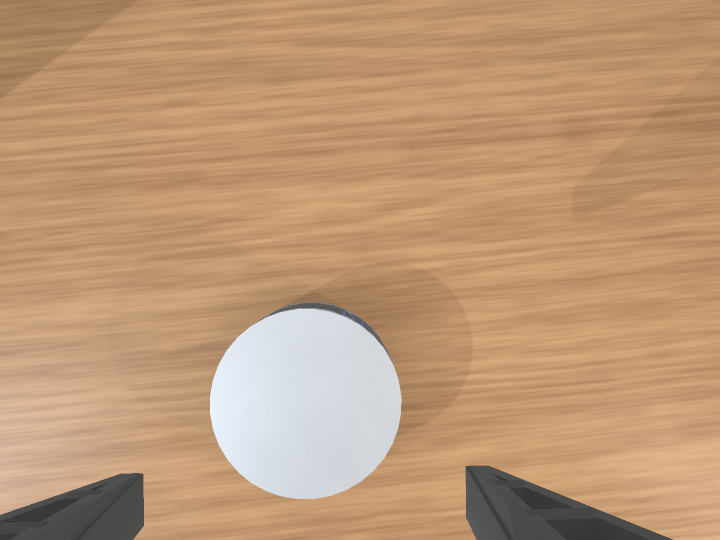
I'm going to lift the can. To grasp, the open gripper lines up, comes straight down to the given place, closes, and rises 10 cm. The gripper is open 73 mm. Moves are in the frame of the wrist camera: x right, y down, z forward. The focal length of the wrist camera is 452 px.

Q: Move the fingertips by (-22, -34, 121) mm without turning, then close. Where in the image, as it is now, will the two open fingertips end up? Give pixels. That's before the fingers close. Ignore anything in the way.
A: (216, 306) and (364, 304)

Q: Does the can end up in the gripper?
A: No

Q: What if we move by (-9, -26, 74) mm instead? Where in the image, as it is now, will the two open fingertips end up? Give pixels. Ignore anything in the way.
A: (212, 334) and (399, 332)

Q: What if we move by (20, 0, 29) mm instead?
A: (260, 448) and (509, 442)

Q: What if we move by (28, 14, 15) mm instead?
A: (281, 524) and (559, 517)

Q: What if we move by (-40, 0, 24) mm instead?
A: (39, 456) and (302, 450)

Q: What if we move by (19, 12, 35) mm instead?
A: (260, 481) and (499, 475)

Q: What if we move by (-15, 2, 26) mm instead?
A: (134, 461) and (392, 455)

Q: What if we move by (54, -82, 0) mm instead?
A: (385, 137) and (702, 137)

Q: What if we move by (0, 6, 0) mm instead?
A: (144, 524) and (465, 516)
